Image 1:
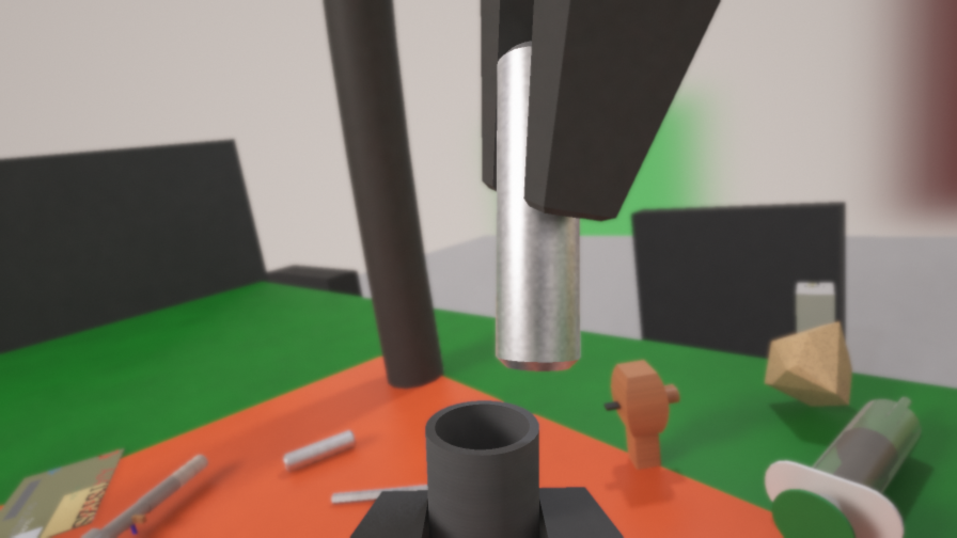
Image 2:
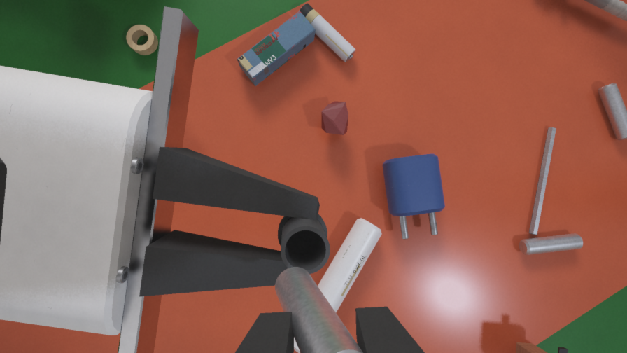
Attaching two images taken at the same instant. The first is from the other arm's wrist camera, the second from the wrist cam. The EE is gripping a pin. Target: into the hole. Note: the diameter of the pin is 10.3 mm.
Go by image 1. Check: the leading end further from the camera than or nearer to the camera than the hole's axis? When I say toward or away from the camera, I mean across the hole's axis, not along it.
nearer
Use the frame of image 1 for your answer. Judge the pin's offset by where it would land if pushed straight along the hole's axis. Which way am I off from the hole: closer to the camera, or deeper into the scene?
Closer to the camera.
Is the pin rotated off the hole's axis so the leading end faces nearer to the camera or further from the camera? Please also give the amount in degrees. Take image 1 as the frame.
13° nearer
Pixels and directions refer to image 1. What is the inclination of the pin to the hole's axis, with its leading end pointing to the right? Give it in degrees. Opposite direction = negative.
-1
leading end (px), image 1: [537, 366]
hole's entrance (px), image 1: [482, 424]
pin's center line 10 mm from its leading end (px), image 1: [537, 285]
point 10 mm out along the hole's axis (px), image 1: [480, 352]
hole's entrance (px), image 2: [305, 250]
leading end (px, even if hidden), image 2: [292, 282]
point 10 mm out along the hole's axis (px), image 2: [307, 261]
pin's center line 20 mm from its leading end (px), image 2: [313, 321]
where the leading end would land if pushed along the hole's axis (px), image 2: [292, 271]
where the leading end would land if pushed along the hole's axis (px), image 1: [537, 435]
